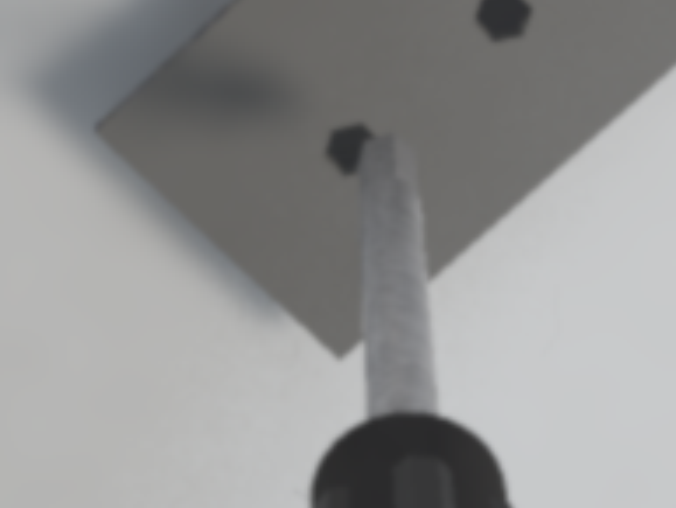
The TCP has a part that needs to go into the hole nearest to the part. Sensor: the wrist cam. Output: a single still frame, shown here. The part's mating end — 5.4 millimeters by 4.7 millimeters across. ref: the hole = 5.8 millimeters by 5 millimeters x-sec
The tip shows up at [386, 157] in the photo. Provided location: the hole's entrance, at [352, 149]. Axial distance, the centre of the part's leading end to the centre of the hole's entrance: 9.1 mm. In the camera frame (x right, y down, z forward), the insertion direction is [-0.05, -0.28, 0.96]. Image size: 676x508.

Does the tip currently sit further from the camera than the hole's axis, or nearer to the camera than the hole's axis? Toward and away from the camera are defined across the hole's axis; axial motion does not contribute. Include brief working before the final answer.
Tip at [386, 157], hole at [352, 149]
Gap along the axis ≈ 9.1 mm
Pushed straight in, it lands at [378, 118]
Its miss has a component of 25.6 px nearer to the camera
Scale that way ≈ 9.69 px/mm
Offset = 25.6 / 9.69 = 2.6 mm
=> Nearer

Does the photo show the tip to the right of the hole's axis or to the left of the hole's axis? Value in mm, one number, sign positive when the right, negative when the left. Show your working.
Tip at [386, 157], hole at [352, 149]
Gap along the axis ≈ 9.1 mm
Pushed straight in, it lands at [378, 118]
Its miss has a component of 31.0 px to the right
Scale that way ≈ 10.48 px/mm
Offset = 31.0 / 10.48 = 3.0 mm
=> 3.0

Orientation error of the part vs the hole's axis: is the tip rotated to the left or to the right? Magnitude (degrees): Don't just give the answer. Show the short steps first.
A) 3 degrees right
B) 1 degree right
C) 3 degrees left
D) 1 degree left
Tip at [386, 157]
50 mm back along its center line: [405, 451]
If it were straight, that would be at [443, 437]
The difference has a component of 39.9 px to the left
At about 13.85 px/mm, that's 39.9 / 13.85 = 2.9 mm
Its rear end leans asin(2.9 / 50) = 3° that way, so its tip points to the right
=> A

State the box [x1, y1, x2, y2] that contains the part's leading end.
[358, 132, 413, 183]

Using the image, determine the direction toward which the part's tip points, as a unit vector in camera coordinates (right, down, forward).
[0.00, -0.30, 0.95]

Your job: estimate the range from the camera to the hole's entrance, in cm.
23.7 cm

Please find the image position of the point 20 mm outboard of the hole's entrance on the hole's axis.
[368, 241]

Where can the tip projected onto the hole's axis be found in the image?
[359, 189]
